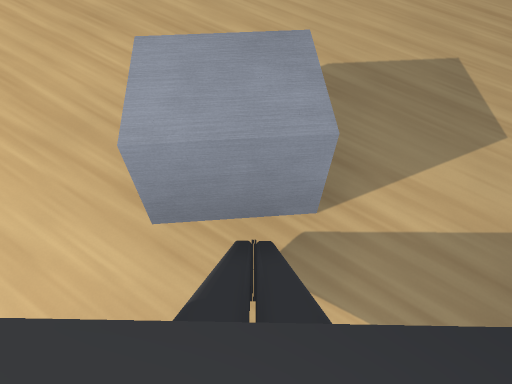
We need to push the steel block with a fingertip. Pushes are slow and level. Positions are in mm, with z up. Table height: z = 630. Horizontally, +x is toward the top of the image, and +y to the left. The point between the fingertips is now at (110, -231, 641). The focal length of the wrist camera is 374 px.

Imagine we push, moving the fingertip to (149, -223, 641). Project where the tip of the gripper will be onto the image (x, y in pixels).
(236, 176)

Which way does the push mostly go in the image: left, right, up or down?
up

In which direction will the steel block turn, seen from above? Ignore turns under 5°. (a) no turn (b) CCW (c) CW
a

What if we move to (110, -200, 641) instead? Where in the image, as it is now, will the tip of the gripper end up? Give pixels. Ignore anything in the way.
(176, 255)

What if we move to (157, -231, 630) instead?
(253, 176)
